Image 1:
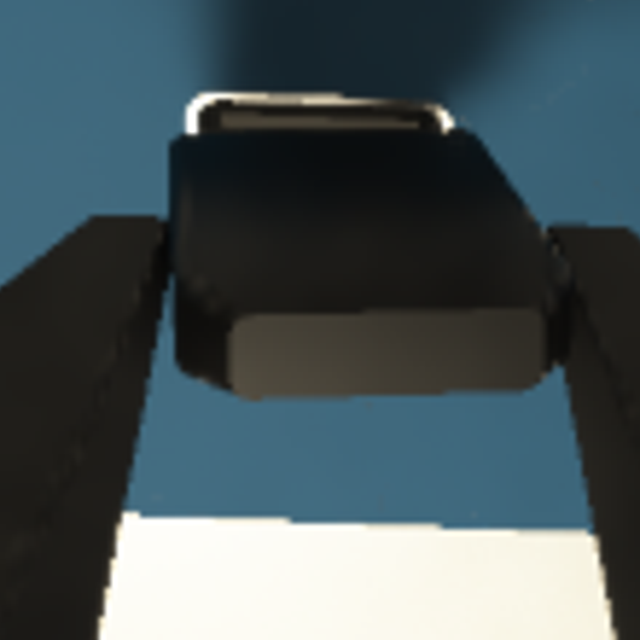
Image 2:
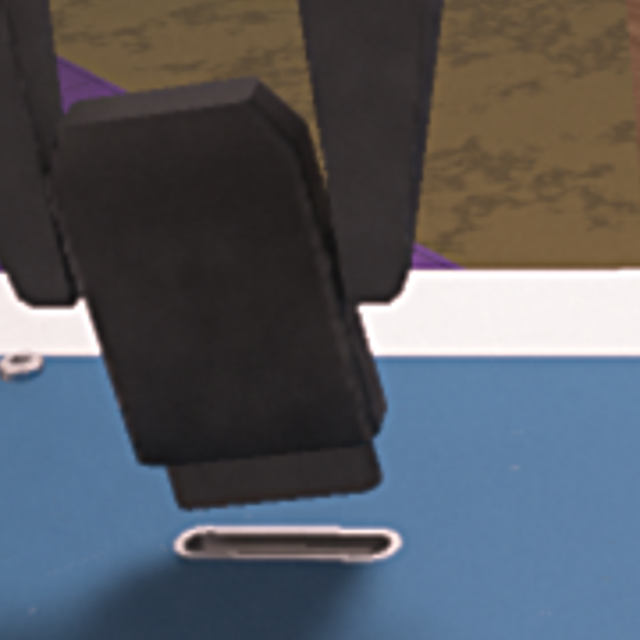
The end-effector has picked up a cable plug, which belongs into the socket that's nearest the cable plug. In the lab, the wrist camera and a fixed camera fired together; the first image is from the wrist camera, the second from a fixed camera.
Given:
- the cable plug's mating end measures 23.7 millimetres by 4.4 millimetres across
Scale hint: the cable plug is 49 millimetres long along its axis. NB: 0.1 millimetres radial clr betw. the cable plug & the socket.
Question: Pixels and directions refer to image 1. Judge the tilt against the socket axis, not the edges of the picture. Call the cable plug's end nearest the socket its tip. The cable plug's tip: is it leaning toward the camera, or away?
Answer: away

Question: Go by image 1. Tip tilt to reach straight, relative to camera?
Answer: 4.8° toward the camera.

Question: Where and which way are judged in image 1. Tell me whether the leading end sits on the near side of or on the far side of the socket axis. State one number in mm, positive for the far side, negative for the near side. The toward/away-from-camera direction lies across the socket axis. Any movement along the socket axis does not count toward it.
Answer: 0.0

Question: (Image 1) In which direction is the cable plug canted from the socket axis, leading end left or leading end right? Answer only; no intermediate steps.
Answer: Left

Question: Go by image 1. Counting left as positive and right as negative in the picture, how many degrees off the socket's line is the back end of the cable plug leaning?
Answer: -6.4°

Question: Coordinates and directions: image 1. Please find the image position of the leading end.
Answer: (317, 150)

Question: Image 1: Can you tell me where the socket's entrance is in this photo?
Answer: (319, 126)

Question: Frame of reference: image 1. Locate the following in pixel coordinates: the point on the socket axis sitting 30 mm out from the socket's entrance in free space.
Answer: (311, 253)

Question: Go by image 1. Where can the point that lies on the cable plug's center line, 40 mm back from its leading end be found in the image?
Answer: (372, 306)

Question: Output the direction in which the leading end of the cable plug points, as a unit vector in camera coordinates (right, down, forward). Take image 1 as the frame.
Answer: [-0.11, -0.29, 0.95]

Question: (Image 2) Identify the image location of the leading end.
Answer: (279, 491)

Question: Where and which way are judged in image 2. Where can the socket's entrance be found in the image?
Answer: (287, 543)

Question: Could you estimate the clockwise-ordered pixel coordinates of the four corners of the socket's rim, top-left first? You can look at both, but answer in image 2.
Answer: (190, 530), (395, 533), (386, 556), (178, 553)

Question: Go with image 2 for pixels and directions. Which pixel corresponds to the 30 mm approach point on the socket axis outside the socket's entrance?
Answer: (252, 300)

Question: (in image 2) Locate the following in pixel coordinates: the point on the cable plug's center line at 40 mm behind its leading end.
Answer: (181, 174)

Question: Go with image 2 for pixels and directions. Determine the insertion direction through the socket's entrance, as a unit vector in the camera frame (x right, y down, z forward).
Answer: [0.09, 0.92, 0.38]

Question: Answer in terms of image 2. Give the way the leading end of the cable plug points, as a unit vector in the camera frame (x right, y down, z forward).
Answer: [0.22, 0.88, 0.43]

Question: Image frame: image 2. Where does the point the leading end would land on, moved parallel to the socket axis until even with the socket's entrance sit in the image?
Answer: (287, 543)

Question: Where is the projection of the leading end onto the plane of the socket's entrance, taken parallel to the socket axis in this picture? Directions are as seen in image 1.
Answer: (319, 126)

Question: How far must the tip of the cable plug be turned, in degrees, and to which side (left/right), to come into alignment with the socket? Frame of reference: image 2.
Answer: 7.7 degrees, left

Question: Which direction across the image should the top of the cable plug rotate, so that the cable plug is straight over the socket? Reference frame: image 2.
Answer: Right
